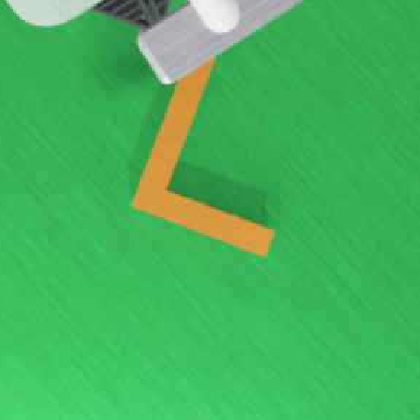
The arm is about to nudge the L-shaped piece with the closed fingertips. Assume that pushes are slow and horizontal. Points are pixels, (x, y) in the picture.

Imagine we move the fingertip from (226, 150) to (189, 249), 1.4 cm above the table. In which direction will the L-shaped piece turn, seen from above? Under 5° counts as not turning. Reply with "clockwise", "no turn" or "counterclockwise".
clockwise
